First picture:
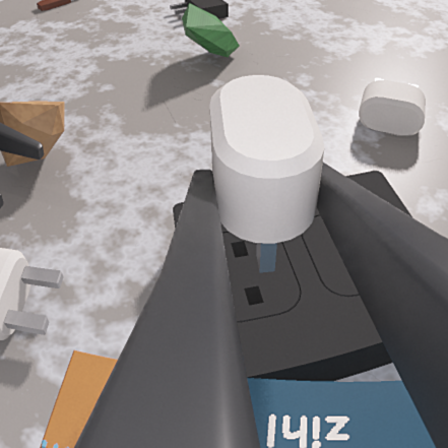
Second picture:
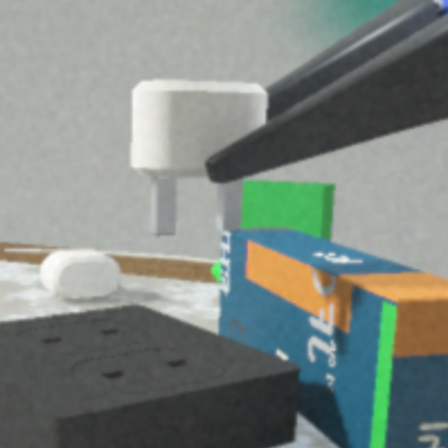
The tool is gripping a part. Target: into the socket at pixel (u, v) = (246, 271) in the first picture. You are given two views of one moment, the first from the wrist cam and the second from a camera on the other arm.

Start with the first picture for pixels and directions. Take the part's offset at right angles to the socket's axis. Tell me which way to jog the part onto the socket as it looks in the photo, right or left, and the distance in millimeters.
Left, 3.9 millimeters
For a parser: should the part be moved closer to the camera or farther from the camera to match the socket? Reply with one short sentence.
It should be moved farther from the camera.
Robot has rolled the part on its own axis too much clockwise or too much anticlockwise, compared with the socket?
clockwise
